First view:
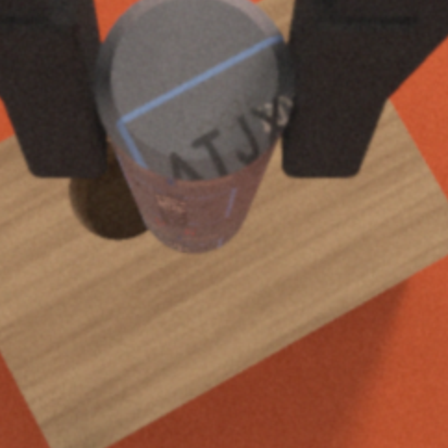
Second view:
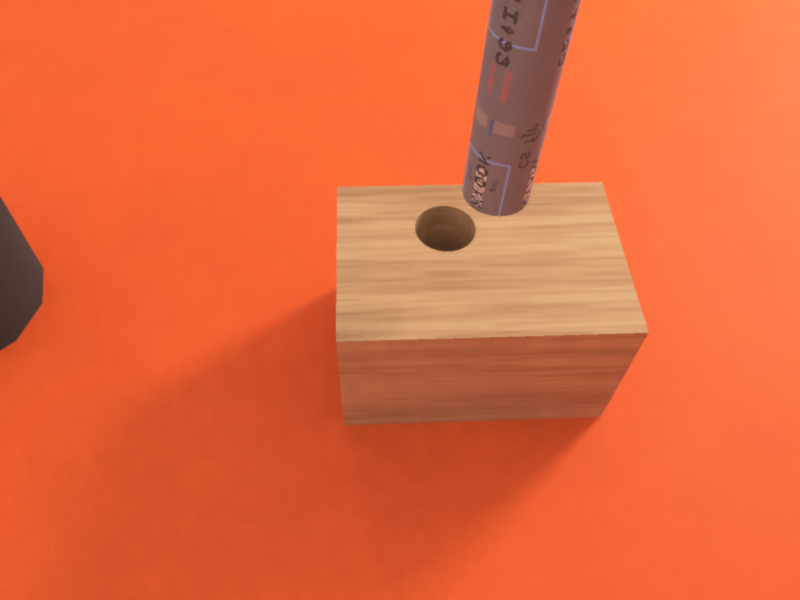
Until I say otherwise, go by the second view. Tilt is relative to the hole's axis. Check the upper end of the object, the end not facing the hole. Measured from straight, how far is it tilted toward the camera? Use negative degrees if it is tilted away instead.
-2°
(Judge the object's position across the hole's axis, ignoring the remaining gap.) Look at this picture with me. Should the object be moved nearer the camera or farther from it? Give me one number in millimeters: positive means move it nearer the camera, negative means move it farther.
-9.3 mm
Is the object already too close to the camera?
Yes
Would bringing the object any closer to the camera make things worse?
Yes
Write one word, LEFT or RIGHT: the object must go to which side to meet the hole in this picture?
LEFT
